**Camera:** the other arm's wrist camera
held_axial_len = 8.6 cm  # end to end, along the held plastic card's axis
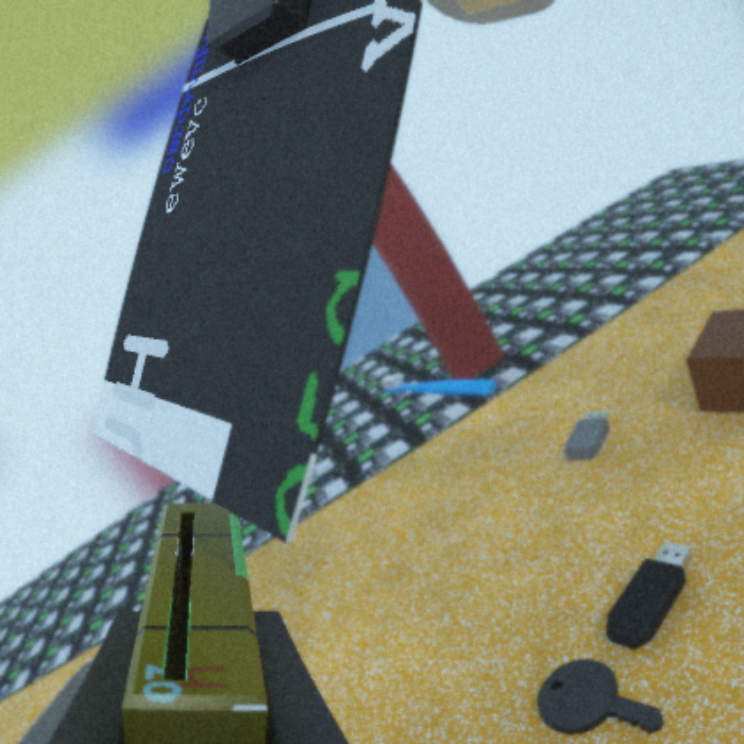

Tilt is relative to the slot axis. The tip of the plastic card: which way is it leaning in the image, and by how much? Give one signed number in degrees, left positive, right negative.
14.2°

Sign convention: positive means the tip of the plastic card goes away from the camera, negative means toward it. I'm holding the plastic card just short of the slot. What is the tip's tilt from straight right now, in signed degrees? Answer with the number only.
-5.0

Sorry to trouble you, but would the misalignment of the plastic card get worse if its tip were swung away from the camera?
No

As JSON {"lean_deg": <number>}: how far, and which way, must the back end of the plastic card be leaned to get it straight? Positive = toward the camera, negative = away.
{"lean_deg": 5.0}

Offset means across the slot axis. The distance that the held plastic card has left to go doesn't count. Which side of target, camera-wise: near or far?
Near.

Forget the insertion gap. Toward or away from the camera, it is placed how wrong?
Too much toward the camera

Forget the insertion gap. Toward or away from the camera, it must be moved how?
Away from the camera

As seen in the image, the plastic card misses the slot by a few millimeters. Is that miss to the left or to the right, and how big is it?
To the left, 2.4 mm

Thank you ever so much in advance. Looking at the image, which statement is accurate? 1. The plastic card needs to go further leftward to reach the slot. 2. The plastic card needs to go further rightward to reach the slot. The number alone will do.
2
